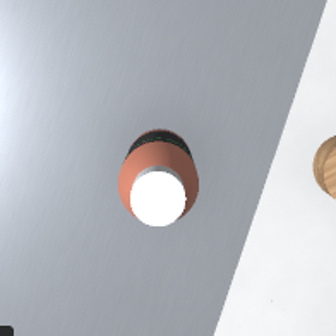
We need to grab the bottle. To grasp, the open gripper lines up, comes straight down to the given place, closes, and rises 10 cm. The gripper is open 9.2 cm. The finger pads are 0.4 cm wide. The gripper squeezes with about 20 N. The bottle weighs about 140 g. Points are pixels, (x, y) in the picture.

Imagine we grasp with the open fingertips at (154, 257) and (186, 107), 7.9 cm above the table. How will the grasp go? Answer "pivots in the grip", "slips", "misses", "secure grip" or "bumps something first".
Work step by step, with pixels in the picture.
Way in: clear.
The fingers overlap it by 5.9 cm from their tips.
Width at the pads: 4.4 cm
Once gripped, the pads press on it about 15° from head-on.
Weight: about 140 g
Center of mass: (158, 174), 0.7 cm horizontally from the middle of where it's gripped
The pads can hold that.
Answer: secure grip
